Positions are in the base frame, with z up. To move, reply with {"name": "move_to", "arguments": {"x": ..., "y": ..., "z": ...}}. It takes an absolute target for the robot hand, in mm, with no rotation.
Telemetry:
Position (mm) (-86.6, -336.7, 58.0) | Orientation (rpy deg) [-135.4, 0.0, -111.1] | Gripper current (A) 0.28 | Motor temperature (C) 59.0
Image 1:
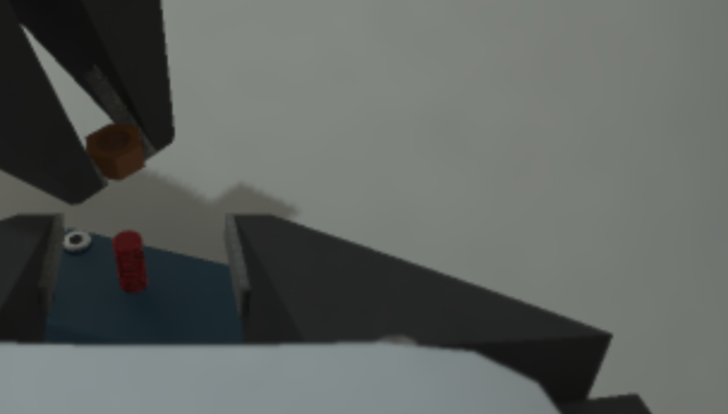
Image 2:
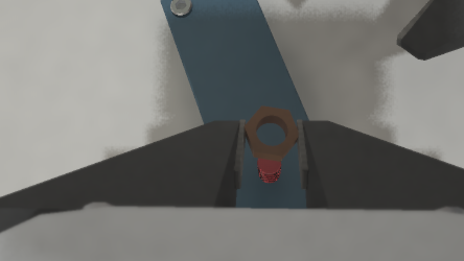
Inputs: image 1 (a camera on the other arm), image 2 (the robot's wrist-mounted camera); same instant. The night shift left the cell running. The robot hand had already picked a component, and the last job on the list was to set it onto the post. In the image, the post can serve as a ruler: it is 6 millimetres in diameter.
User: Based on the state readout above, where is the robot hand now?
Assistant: (-86.6, -336.7, 58.0)
